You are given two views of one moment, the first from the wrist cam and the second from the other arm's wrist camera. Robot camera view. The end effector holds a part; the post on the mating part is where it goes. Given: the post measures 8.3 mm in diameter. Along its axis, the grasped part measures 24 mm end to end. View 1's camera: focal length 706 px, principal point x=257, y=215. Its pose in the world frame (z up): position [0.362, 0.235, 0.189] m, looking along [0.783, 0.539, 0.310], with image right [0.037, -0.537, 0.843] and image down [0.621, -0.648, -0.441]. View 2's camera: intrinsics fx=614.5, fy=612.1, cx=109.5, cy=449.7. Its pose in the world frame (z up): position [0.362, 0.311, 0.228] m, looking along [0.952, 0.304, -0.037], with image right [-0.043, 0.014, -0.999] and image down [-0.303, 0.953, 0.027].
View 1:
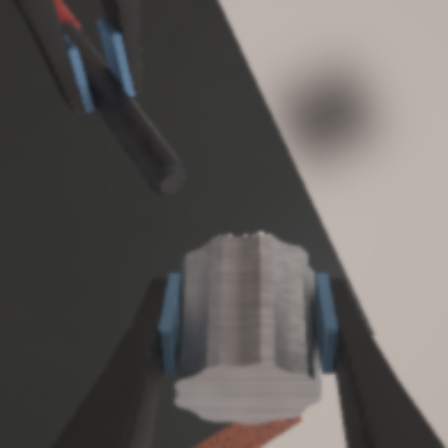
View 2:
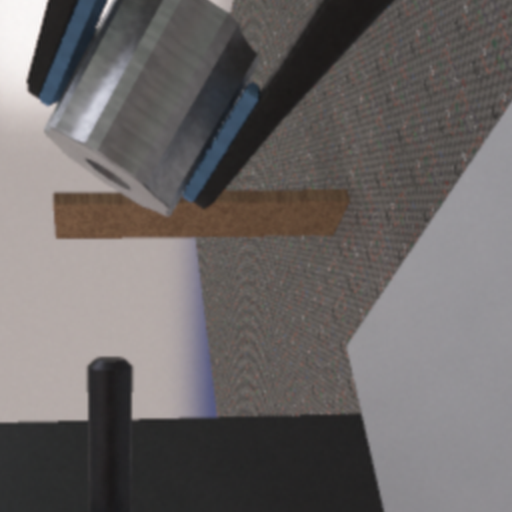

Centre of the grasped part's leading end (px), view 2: x=108, y=174
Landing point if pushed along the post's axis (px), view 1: x=171, y=167
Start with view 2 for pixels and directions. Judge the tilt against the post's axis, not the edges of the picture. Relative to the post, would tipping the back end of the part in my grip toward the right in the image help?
No
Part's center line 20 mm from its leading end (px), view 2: x=176, y=52
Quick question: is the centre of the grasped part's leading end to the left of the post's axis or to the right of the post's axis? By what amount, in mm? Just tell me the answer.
Left, 0.3 mm
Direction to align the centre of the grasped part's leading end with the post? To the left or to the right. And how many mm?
Right, 0.3 mm
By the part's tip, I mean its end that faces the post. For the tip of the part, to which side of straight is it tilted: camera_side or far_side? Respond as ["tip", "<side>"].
["tip", "camera_side"]
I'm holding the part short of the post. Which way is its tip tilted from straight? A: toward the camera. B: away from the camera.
A
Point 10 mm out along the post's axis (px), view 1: x=194, y=215
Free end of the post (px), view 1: x=172, y=183
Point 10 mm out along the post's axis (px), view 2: x=110, y=302
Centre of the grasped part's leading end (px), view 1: x=247, y=270
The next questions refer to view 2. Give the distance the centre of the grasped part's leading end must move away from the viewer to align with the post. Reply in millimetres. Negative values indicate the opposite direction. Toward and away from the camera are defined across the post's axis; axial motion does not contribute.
4.7
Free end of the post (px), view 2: x=110, y=358
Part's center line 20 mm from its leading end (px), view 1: x=247, y=373
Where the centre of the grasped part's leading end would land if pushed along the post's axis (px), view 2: x=108, y=363
